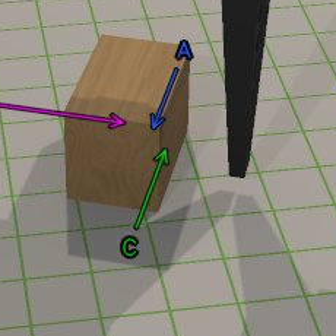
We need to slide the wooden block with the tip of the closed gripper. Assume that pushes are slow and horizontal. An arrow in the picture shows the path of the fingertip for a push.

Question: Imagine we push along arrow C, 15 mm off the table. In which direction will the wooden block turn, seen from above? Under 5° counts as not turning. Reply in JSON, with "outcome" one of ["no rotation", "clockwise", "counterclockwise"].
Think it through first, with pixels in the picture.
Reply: The push goes from (136, 227) to (165, 150).
In the picture, it goes mostly up.
The center of mass is at (129, 121).
The push's line passes right of the center of mass.
Pushing up, right of the center of mass, turns it counterclockwise.
Answer: {"outcome": "counterclockwise"}
